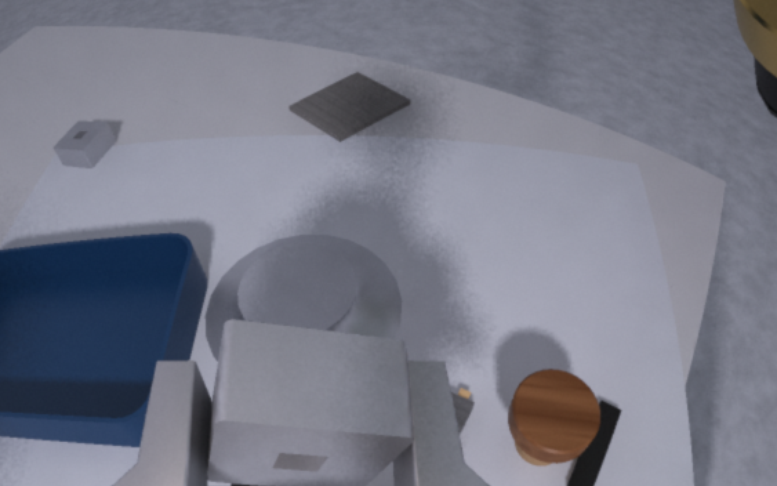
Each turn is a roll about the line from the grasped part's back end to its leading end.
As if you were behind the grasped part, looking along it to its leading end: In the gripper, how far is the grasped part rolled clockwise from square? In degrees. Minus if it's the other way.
12
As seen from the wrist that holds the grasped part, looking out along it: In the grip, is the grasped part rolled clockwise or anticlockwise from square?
clockwise
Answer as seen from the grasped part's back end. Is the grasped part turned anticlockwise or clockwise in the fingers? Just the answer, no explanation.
clockwise
